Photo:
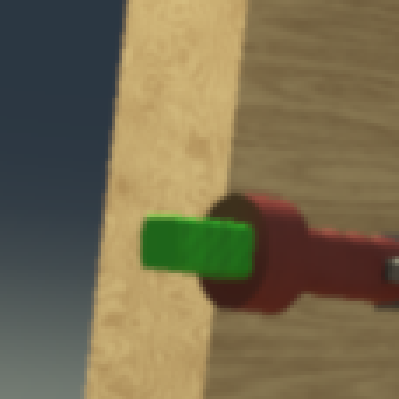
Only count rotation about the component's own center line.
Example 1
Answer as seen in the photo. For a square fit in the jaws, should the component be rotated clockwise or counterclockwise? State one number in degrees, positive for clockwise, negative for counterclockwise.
5

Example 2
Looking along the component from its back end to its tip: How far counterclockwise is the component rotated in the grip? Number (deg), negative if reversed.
-5

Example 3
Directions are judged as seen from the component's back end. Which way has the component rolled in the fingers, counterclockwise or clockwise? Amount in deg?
5° clockwise
